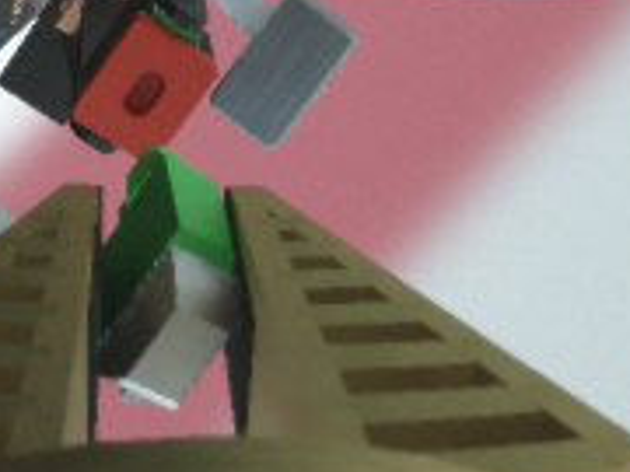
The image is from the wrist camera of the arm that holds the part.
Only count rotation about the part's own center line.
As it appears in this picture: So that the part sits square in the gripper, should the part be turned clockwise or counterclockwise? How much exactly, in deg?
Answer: counterclockwise, 30°

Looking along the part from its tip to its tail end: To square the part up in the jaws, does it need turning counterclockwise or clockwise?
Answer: clockwise

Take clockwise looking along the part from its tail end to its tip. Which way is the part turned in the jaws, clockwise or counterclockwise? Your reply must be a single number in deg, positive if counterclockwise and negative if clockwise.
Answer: -30
